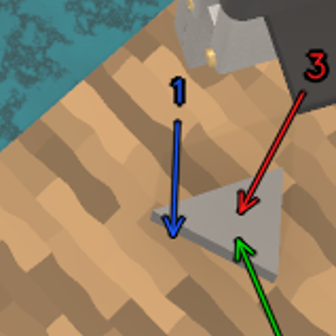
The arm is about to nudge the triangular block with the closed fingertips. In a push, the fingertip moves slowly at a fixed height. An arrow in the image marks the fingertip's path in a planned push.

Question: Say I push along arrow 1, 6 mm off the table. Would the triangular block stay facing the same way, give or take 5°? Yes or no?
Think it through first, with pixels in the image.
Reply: The push goes from (177, 122) to (173, 234).
In the image, it goes mostly down.
The center of mass is at (235, 222).
The push's line passes left of the center of mass.
Pushing down, left of the center of mass, turns it counterclockwise.
Answer: No
